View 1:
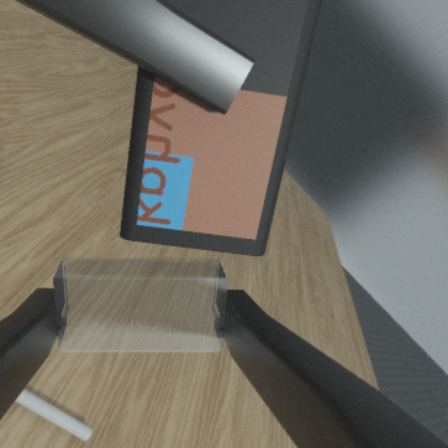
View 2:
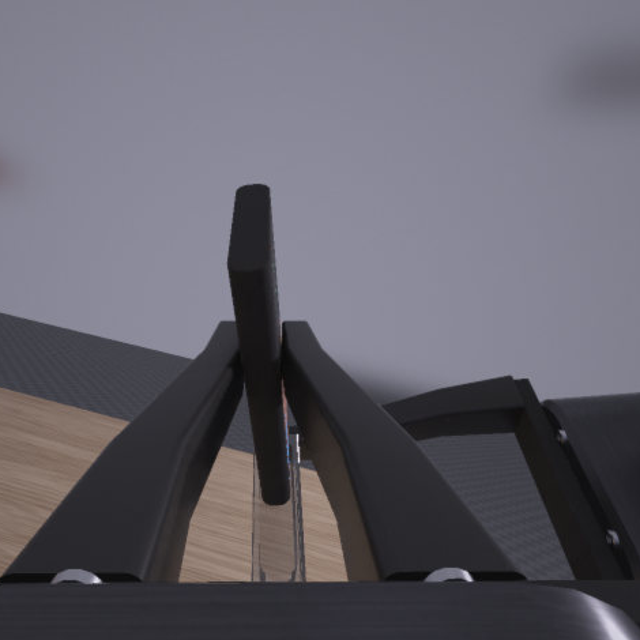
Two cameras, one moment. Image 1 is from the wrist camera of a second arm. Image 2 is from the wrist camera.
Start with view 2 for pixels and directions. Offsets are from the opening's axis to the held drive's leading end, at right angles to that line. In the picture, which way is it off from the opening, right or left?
left
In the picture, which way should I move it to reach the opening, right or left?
right
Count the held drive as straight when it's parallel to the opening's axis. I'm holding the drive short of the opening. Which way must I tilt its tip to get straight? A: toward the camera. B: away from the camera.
B
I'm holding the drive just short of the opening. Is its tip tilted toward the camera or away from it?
Toward the camera.
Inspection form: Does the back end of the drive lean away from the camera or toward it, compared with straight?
The back end leans 6° away from the camera.
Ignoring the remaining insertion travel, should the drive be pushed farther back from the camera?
No.
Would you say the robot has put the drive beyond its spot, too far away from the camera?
Yes
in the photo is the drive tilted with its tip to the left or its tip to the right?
right
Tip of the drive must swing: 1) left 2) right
1
